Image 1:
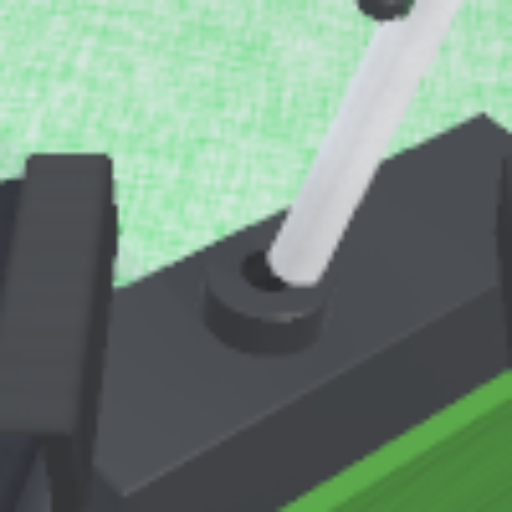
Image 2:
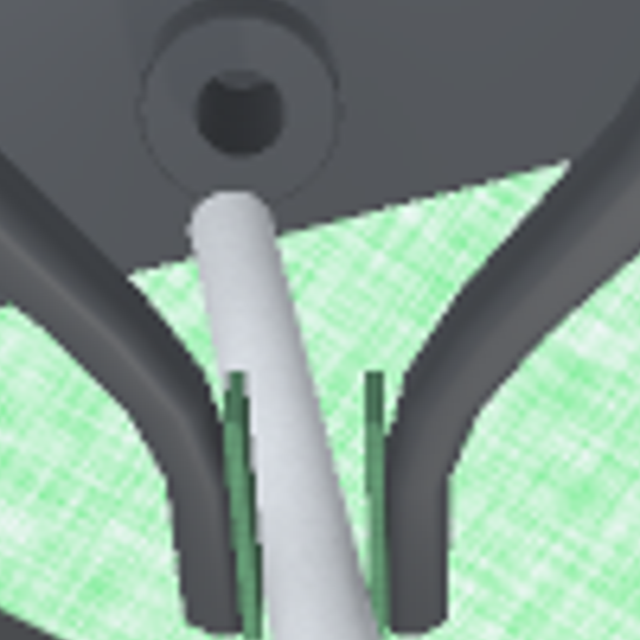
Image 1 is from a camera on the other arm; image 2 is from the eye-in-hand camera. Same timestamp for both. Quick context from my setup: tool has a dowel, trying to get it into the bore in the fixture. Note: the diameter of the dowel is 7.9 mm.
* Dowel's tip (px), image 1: (295, 263)
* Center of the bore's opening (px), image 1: (269, 270)
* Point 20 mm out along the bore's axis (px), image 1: (284, 166)
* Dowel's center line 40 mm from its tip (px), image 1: (395, 62)
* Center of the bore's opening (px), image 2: (240, 113)
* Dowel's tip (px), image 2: (231, 227)
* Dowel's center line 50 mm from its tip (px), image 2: (308, 562)
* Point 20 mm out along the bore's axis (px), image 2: (238, 183)
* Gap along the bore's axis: 9.1 mm
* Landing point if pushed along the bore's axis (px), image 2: (232, 194)
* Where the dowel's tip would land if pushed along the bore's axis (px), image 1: (288, 309)
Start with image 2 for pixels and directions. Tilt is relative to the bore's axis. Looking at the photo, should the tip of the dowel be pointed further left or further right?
It should be pointed further right.
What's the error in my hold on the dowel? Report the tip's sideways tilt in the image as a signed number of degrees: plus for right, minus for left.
-7.6°
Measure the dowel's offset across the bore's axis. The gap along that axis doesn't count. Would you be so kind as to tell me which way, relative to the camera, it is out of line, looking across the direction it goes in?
Away from the camera
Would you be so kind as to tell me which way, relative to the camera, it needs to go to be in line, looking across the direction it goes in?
Toward the camera
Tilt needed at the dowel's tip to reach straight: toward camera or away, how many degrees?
Away, 10.6°
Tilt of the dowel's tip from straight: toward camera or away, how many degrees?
Toward, 10.6°
